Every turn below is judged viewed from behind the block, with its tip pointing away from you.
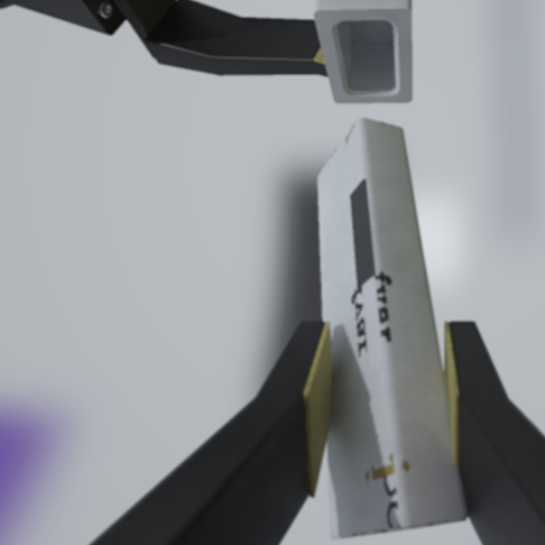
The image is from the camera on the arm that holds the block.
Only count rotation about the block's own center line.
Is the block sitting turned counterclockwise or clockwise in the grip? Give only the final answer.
clockwise
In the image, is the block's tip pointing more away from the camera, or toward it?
away
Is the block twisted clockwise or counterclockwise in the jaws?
clockwise
